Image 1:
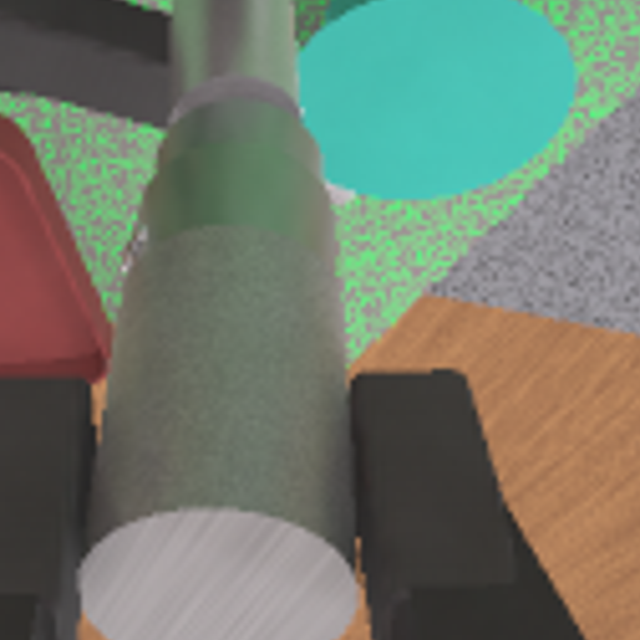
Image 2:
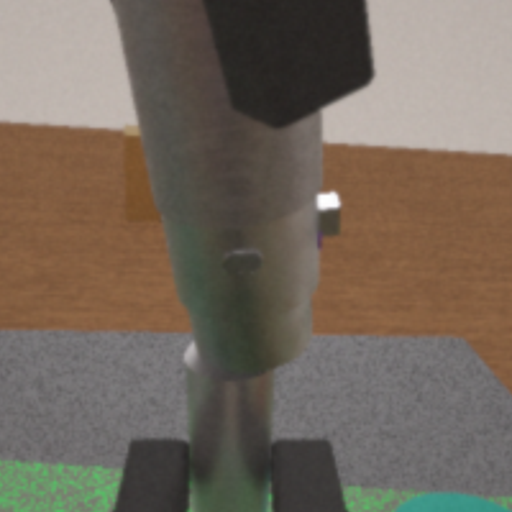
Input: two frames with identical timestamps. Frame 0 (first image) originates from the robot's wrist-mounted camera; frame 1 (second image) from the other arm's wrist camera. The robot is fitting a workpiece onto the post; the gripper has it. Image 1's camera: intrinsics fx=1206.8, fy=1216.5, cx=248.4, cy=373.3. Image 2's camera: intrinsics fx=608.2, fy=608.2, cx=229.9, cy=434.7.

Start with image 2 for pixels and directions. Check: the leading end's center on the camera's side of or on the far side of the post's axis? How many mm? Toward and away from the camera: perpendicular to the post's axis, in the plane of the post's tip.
Far side, 2 mm

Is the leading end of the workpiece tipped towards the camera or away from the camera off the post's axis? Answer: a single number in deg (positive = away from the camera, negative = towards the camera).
6

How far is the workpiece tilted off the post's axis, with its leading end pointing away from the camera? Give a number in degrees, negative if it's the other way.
6

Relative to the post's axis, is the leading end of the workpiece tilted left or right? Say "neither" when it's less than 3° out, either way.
Right

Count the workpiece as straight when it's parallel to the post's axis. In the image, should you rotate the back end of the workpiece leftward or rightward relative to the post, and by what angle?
Rightward, 6°

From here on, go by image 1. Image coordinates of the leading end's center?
(239, 170)

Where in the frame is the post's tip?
(235, 127)

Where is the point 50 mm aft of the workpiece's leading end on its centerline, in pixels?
(220, 534)

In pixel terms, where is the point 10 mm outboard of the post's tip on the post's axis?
(237, 194)

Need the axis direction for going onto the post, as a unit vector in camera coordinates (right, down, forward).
[-0.03, -0.80, 0.59]

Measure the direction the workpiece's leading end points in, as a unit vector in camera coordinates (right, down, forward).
[0.03, -0.71, 0.71]

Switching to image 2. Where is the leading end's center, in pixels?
(253, 336)

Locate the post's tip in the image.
(230, 355)

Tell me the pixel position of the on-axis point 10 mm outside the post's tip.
(230, 296)

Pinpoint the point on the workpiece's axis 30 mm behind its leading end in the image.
(231, 137)

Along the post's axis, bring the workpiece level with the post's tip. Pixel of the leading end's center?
(252, 348)

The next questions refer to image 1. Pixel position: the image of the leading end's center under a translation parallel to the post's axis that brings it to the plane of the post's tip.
(239, 155)
